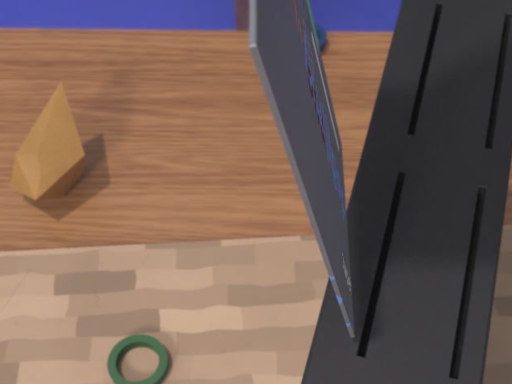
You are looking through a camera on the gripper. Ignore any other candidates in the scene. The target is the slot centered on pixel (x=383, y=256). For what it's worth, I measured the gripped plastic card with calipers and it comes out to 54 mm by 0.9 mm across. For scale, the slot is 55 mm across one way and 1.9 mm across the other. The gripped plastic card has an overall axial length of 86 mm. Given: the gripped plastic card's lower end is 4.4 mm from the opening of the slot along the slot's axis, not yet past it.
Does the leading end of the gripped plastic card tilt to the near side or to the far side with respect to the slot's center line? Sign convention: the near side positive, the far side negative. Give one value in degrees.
-6
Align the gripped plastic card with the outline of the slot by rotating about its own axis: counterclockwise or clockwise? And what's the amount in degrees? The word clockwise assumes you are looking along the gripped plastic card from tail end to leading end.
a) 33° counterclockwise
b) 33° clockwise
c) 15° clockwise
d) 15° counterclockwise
c
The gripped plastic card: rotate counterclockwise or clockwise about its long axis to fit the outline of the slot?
clockwise
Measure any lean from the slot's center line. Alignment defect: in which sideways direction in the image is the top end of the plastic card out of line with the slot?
Left
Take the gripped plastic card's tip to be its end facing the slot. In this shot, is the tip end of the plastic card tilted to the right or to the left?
It's tilted to the right.
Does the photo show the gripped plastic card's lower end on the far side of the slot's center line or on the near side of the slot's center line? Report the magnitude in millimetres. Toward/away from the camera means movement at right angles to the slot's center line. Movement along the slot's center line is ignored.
far side, 1.3 mm
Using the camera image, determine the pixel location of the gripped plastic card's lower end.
[346, 234]
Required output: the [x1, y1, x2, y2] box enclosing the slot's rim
[357, 172, 405, 355]
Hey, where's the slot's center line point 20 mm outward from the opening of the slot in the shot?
[396, 206]
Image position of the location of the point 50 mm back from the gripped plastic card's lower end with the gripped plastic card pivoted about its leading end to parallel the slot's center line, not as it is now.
[372, 70]
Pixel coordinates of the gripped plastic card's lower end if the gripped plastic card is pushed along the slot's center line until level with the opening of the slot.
[344, 245]
